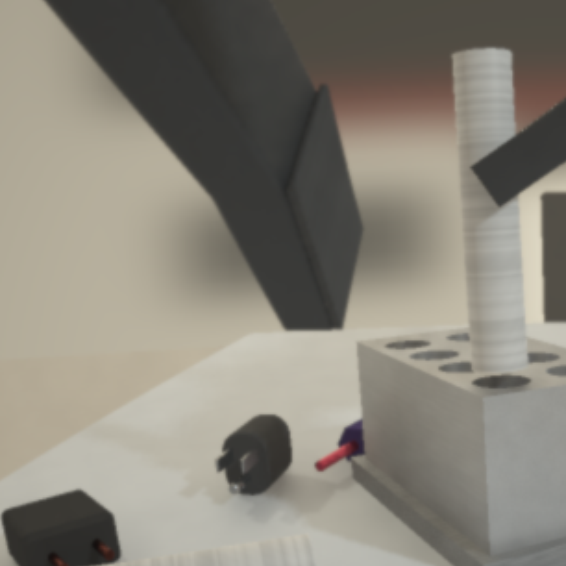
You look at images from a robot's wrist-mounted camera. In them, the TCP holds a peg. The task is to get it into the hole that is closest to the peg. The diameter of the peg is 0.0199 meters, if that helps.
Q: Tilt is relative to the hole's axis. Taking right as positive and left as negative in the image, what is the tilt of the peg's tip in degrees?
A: 2°
